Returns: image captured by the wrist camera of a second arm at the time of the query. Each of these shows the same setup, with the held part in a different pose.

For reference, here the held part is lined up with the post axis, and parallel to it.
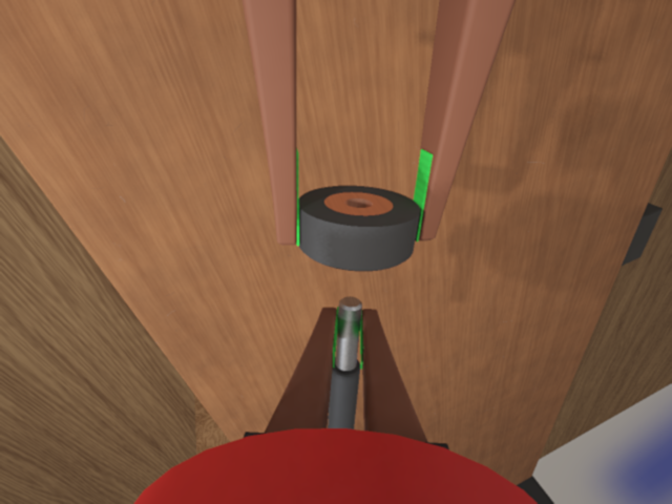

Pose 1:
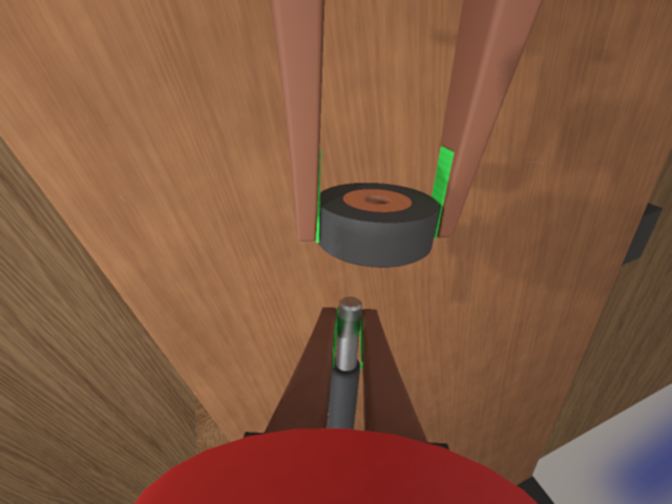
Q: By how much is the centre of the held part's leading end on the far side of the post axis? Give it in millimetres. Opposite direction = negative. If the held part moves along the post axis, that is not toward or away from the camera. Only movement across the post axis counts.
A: 2

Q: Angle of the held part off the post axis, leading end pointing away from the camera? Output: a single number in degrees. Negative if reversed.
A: 0

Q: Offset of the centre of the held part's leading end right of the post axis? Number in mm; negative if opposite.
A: 7

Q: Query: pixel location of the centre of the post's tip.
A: (350, 301)

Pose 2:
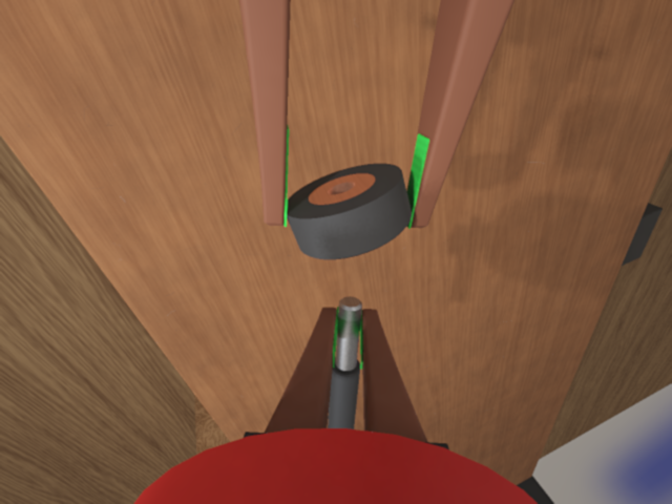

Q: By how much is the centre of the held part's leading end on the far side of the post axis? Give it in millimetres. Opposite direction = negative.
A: 1

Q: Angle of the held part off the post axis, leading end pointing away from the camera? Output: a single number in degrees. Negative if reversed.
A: 4

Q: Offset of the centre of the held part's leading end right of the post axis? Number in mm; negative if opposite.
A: -1

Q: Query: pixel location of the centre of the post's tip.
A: (350, 301)

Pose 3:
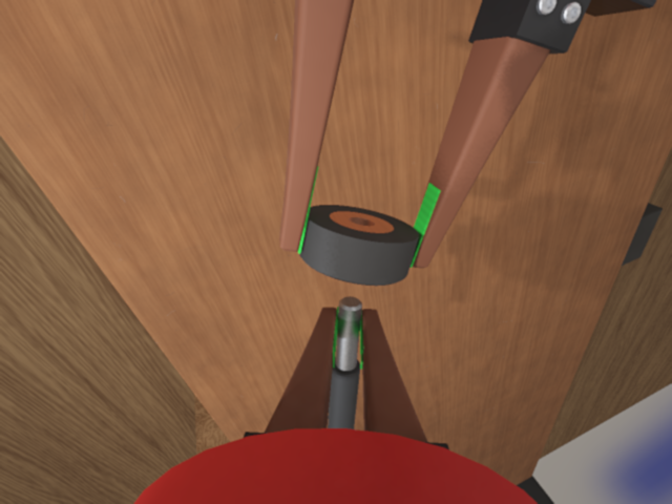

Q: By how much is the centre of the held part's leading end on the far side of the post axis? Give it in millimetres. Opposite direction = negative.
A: 1

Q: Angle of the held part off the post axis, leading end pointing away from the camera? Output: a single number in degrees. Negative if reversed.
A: -7

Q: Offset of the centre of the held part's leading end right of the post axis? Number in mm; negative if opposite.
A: 0

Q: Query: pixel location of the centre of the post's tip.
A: (350, 301)

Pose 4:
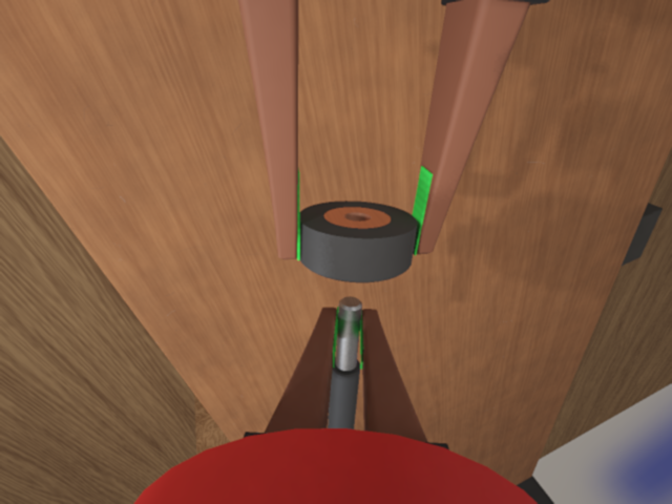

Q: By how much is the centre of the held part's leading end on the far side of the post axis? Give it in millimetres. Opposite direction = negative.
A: 0

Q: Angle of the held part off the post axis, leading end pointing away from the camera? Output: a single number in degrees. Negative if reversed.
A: -3

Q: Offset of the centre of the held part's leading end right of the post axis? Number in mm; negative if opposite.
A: 0

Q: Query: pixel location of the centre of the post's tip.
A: (350, 301)

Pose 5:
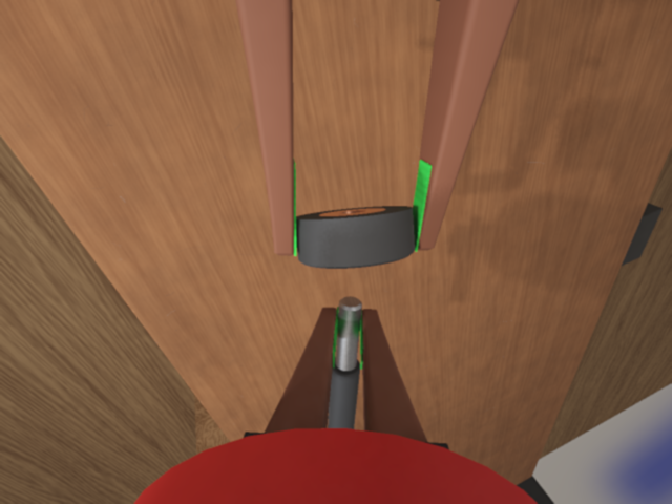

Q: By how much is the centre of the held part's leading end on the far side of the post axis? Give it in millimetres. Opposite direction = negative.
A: -2

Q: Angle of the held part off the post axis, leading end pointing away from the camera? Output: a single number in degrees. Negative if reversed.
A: -16

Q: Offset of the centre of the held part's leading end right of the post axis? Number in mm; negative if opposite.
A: 1

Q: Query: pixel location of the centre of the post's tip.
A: (350, 301)

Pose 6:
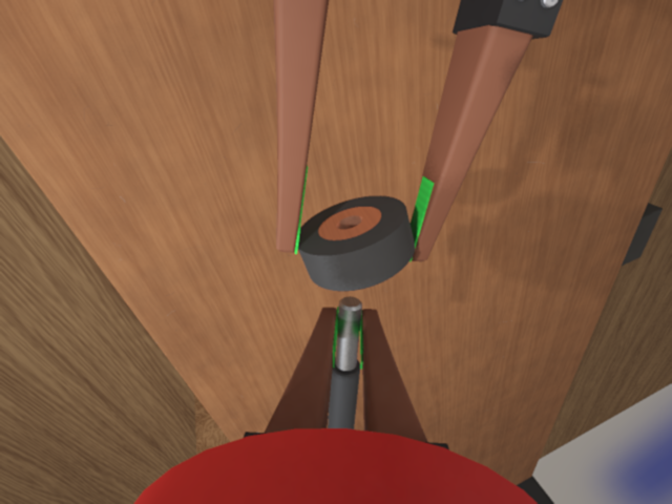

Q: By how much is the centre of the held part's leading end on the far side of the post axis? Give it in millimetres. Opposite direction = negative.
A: 4

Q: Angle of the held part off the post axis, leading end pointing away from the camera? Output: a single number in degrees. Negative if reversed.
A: 6

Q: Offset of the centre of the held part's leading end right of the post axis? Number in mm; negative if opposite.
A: 2

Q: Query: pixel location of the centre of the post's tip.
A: (350, 301)

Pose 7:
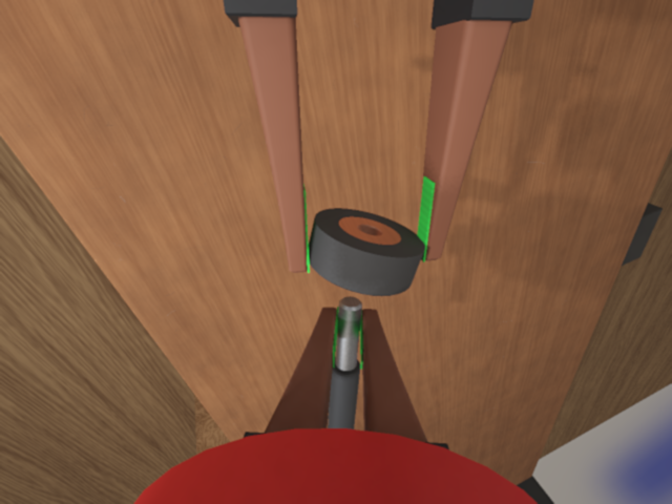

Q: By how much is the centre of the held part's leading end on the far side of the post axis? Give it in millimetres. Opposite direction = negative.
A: 3

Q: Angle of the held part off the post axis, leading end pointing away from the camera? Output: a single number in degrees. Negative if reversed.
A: -3

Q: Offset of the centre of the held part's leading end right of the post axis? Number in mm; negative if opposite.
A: 2

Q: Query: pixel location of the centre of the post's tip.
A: (350, 301)
